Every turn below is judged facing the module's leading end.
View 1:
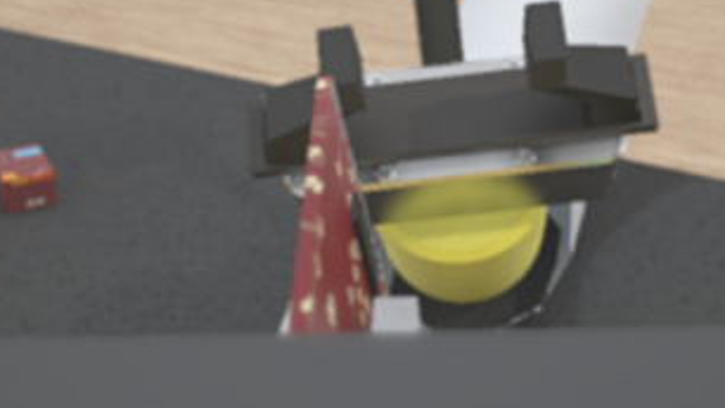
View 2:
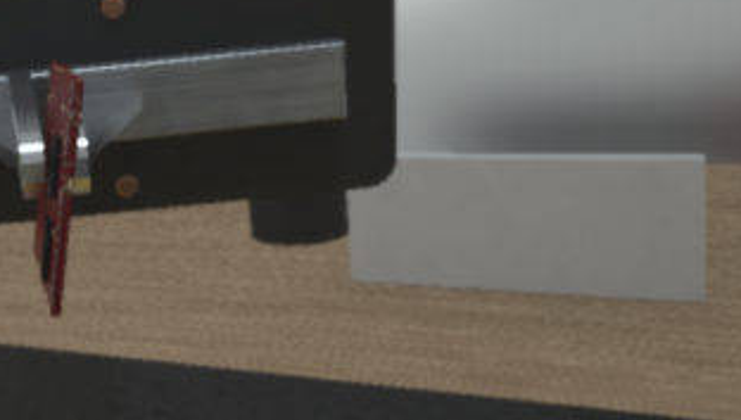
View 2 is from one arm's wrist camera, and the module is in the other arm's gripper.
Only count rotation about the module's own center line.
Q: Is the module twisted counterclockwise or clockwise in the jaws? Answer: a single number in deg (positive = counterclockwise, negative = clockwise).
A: -11

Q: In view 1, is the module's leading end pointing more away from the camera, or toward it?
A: away
